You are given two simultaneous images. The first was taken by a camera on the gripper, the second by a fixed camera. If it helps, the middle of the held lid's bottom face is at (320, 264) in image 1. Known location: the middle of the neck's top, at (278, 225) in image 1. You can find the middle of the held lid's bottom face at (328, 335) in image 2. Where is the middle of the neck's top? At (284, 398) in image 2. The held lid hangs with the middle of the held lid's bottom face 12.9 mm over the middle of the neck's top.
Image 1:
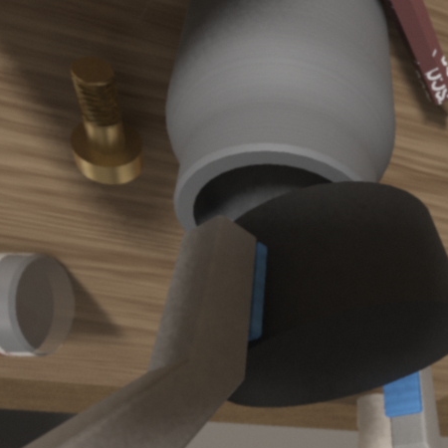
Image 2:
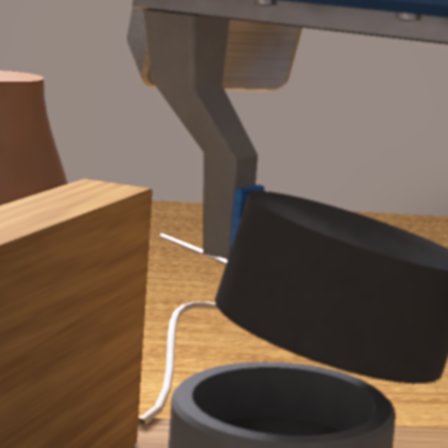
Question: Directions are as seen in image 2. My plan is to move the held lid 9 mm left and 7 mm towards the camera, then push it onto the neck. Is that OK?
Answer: Not yet. Tilt the held lid's tail end 13° left and 5° towards the camera, pivoting on its leading end. Then make that move, and push it straight on.
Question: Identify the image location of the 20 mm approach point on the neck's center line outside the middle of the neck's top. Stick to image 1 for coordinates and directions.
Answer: (273, 296)
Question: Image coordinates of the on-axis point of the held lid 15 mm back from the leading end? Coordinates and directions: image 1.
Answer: (336, 321)
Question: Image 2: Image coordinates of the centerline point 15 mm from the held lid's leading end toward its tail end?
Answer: (348, 272)
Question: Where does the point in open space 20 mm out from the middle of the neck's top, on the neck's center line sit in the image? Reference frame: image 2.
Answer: (291, 311)
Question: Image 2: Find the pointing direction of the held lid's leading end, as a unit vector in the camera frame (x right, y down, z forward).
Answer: [-0.31, 0.95, 0.06]
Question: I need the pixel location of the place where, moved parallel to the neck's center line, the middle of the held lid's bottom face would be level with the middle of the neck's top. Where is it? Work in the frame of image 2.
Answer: (323, 391)
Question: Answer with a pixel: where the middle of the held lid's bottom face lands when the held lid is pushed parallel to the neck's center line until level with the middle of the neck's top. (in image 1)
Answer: (320, 218)
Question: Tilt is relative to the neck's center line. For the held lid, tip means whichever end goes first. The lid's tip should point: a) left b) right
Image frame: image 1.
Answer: b
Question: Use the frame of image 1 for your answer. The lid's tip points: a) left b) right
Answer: a
